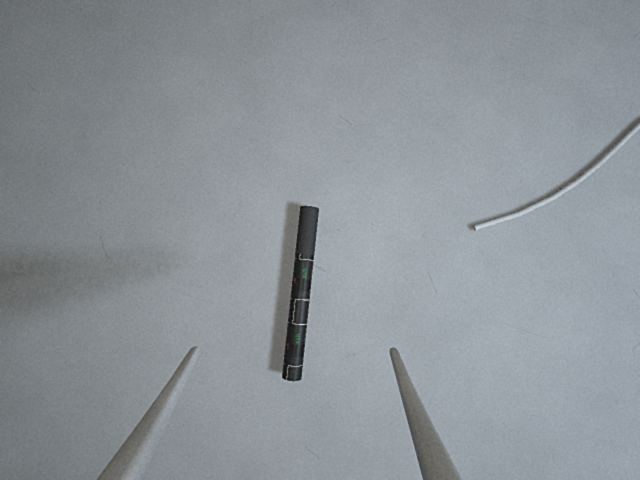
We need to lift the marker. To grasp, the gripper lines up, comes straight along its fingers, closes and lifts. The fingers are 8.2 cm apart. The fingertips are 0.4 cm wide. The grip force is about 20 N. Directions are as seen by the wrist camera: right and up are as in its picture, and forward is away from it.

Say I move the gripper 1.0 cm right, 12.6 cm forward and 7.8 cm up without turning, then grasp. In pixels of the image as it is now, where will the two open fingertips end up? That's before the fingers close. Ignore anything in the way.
(270, 203) and (368, 203)

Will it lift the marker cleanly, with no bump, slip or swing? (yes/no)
no
